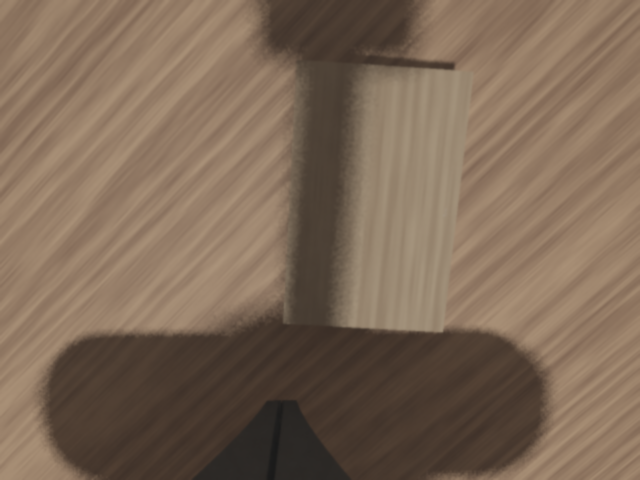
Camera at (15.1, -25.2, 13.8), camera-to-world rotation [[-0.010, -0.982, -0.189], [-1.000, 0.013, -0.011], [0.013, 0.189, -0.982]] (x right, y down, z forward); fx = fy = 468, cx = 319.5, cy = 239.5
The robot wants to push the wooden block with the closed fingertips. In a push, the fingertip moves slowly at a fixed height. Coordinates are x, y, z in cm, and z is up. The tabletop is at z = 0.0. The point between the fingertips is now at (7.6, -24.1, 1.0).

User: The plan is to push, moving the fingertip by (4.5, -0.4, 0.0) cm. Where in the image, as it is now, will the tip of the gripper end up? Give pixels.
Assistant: (293, 259)

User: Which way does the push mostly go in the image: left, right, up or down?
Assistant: up

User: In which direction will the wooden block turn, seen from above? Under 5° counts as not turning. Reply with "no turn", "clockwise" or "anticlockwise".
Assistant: clockwise

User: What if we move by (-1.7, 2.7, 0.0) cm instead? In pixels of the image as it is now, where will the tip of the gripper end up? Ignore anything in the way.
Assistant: (193, 460)
